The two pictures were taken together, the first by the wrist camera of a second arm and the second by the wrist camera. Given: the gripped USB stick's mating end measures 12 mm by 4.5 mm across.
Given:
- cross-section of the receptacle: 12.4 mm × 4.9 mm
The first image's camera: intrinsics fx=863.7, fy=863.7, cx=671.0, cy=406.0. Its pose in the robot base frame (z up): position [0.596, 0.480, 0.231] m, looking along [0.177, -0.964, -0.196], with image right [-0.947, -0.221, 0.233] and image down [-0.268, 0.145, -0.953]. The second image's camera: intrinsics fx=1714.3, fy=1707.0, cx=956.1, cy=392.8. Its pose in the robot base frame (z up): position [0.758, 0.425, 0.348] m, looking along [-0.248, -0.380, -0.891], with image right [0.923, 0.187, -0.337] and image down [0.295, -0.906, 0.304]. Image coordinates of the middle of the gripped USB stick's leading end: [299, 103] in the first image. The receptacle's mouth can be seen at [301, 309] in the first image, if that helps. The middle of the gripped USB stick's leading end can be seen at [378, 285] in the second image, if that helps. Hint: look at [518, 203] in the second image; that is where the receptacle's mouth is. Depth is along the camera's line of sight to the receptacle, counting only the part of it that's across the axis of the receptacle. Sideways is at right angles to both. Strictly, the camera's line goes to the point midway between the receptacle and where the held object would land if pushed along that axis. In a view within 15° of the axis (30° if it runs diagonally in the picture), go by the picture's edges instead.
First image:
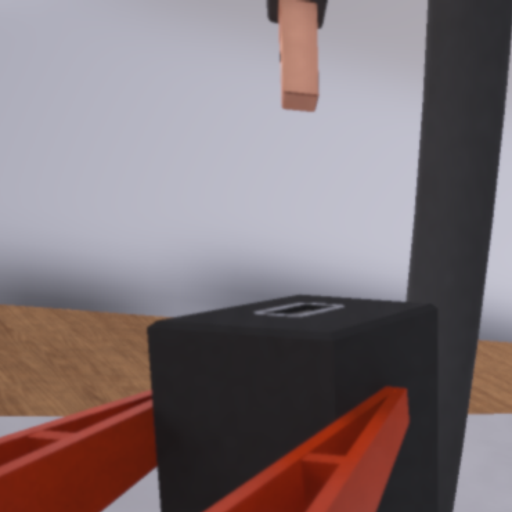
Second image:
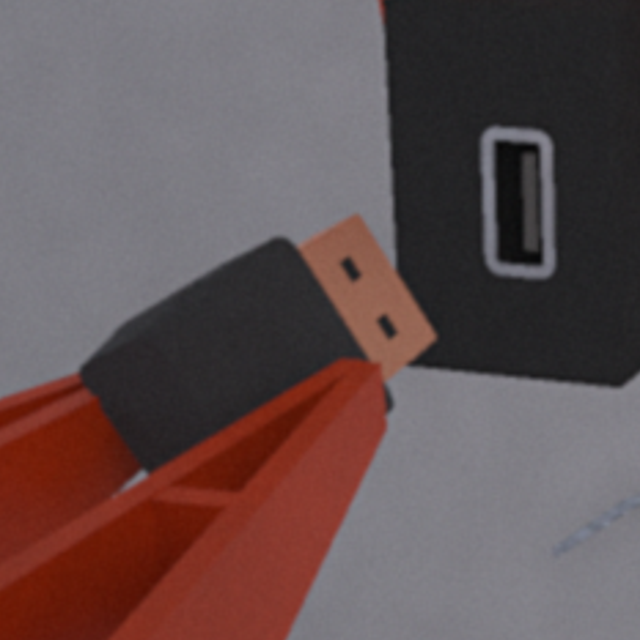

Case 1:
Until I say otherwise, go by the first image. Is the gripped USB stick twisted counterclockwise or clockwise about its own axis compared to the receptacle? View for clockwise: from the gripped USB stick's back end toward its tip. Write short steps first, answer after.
Across its tip, its midline runs from [281, 101] to [317, 105]
Matched to the receptacle, that would run from [283, 103] to [315, 103]
So it's rolled about 29° counterclockwise
=> counterclockwise
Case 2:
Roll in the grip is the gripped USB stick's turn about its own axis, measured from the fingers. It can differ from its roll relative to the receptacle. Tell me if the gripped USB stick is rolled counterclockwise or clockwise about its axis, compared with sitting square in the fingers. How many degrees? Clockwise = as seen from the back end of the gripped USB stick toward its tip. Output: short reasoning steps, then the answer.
Across its tip, its midline runs from [281, 101] to [317, 105]
Square in the fingers, that would run from [283, 103] to [315, 103]
So it's rolled about 29° counterclockwise
=> 29° counterclockwise
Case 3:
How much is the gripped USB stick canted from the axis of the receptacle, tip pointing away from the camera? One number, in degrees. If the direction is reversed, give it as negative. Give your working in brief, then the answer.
Tip at [299, 103]
10 mm back along its center line: [297, 27]
If it were straight, that would be at [297, 25]
The difference has a component of 1.2 px farther from the camera
At about 1.23 px/mm, that's 1.2 / 1.23 = 1.0 mm
Its back end leans asin(1.0 / 10) = 6° that way, so its tip points closer to the camera
=> -6
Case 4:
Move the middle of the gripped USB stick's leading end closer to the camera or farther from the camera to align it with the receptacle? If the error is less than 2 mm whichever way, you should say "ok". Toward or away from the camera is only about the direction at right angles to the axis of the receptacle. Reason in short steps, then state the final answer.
The first image: tip at [299, 103], receptacle at [301, 309]
The second image: tip at [378, 285], receptacle at [518, 203]
Let g be the gap along the axis, d the offset away from the first image's camera, and s the offset to the right in the first image
s ≈ 0.7 mm
In the first image it looks 28.2 mm out along the axis: 0.99 g + 0.13 d = 28.2
In the second image it looks 1.3 mm across the axis (down is positive): 1.0 d - 0.01 s = 1.3
Solving: g = 28.3 mm, d = 1.3 mm
=> ok
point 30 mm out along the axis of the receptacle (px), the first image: [293, 88]
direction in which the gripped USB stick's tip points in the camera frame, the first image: [-0.02, 0.99, 0.13]
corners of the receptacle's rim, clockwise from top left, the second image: [492, 138], [541, 142], [544, 267], [496, 263]
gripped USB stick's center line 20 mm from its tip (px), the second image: [256, 376]
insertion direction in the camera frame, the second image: [0.17, -0.29, 0.94]
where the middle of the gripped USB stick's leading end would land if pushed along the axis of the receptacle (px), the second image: [518, 218]
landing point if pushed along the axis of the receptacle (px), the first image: [306, 308]
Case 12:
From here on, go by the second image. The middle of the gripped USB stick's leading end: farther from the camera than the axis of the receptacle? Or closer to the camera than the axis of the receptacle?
farther
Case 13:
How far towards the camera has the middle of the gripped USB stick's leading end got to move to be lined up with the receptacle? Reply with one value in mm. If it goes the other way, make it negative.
+0.8
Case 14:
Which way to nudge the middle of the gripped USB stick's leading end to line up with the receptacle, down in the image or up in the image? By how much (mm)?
1.3 mm up
